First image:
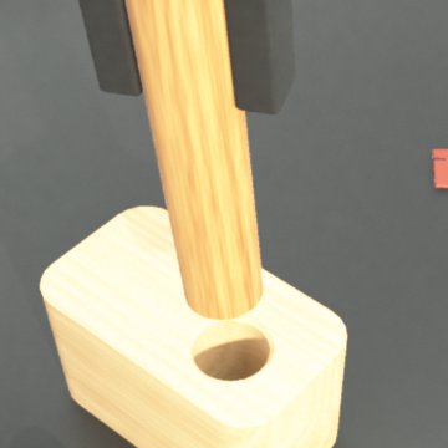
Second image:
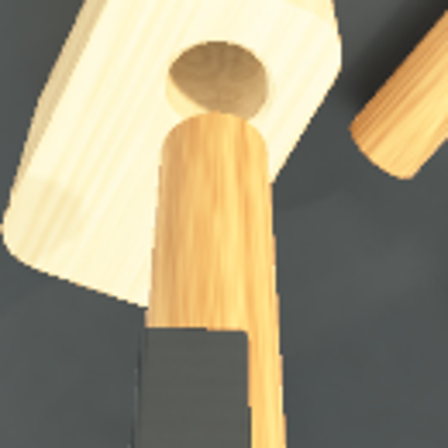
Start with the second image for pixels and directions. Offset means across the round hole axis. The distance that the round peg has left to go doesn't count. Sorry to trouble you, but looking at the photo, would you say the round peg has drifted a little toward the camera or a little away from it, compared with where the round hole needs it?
away
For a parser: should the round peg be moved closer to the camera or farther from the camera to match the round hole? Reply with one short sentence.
It should be moved closer to the camera.
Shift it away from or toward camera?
Toward
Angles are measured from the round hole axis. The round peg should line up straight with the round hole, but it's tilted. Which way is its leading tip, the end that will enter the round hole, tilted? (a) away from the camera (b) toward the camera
b
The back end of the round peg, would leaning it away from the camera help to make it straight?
No
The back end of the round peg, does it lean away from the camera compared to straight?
Yes
